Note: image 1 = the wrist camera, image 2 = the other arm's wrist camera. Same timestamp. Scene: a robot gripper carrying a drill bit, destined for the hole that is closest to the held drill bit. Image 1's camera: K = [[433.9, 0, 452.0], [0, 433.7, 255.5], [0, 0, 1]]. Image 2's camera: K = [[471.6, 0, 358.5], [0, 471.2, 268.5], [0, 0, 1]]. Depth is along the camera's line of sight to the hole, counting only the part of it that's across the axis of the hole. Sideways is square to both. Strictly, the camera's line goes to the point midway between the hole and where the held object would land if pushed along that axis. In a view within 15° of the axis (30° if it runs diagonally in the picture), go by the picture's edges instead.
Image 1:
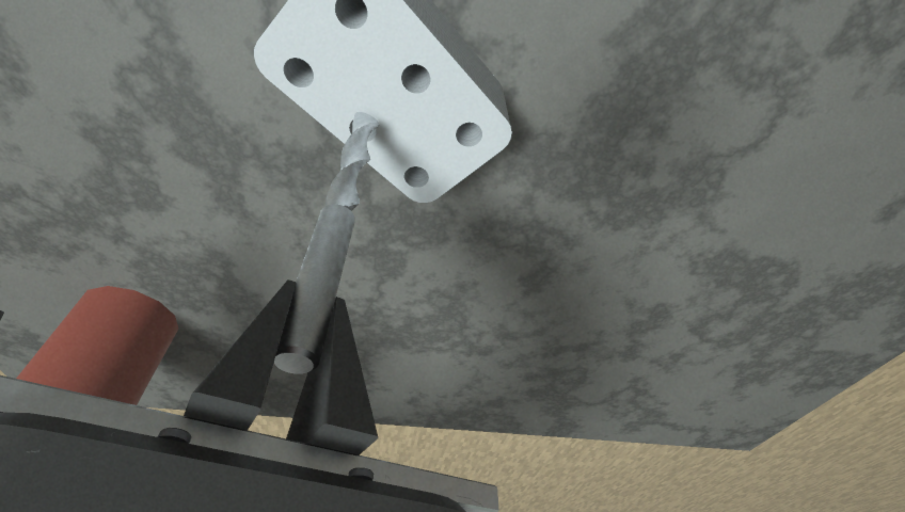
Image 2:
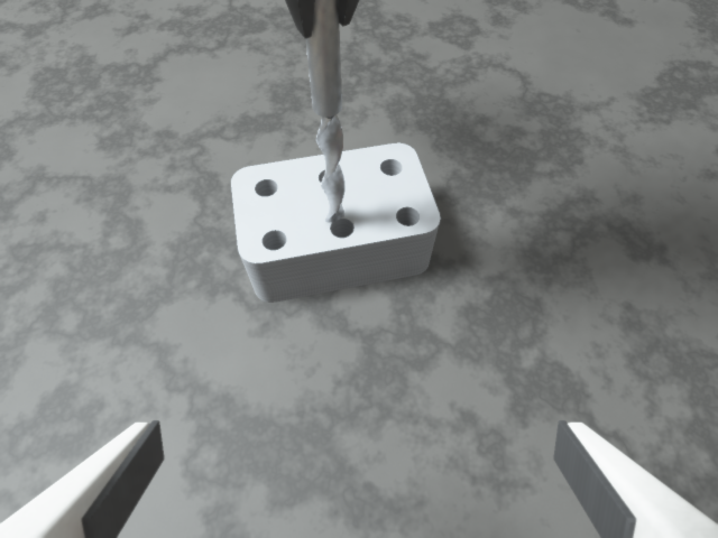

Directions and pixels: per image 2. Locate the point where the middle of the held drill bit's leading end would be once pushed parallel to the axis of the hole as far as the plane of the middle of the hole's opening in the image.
[335, 219]
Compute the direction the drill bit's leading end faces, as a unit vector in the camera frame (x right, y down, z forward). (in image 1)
[0.00, -0.69, 0.72]
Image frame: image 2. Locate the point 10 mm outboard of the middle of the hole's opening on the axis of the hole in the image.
[341, 216]
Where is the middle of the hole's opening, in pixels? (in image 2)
[342, 228]
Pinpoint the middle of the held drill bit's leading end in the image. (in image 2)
[335, 216]
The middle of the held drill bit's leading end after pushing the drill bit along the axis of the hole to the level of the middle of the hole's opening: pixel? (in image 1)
[367, 117]
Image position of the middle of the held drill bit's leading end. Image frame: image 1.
[367, 119]
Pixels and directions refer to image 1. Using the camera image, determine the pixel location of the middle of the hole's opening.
[362, 129]
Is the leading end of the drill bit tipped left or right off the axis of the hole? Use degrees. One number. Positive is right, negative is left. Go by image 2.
0.0
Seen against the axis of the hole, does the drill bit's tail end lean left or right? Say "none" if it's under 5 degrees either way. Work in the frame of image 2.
none
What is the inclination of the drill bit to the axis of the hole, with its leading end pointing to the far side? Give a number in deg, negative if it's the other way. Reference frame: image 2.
0.0
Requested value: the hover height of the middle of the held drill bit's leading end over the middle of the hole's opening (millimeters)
2.1 mm
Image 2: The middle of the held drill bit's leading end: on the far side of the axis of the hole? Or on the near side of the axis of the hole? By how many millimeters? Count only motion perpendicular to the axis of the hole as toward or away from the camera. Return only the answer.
far side, 6.0 mm
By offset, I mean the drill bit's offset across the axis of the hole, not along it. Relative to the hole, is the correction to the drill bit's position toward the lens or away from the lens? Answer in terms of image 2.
Toward the lens
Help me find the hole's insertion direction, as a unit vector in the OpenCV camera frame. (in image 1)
[0.00, -0.69, 0.72]
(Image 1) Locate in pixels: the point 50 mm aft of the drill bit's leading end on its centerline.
[348, 182]
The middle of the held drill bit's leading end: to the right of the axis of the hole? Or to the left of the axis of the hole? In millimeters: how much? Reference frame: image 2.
left, 3.3 mm
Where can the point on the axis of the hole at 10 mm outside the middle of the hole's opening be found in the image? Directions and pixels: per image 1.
[359, 140]
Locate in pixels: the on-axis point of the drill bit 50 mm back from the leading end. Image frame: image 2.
[330, 146]
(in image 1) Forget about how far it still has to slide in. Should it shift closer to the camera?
No
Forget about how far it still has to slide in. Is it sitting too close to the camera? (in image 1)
Yes
